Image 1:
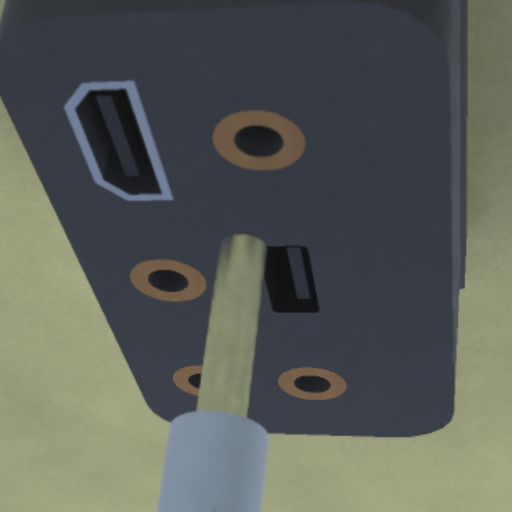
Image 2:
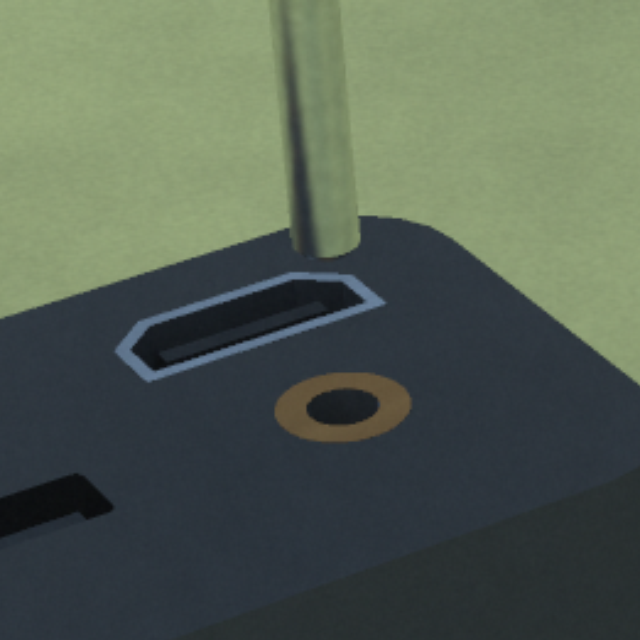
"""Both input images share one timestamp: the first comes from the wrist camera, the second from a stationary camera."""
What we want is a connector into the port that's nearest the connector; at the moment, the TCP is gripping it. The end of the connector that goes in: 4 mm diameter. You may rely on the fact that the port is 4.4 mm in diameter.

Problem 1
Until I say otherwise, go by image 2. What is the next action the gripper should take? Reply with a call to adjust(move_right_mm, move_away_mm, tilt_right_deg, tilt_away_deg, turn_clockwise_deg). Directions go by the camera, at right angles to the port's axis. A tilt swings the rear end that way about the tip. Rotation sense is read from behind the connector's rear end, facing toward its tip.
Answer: adjust(0.1, -0.1, 0, 0, 0)
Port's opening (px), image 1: [258, 141]
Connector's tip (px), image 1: [244, 242]
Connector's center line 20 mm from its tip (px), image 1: [216, 456]
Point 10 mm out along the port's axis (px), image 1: [246, 235]
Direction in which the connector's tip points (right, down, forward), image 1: [0.13, -0.90, 0.42]
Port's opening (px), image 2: [343, 407]
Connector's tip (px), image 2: [326, 250]
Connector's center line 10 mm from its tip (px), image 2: [312, 95]
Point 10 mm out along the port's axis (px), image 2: [329, 260]
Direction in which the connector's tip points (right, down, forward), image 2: [0.01, 0.83, 0.56]
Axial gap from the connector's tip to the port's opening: 0.0106 m
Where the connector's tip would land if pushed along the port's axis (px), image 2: [341, 406]
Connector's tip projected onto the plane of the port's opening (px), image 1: [257, 141]
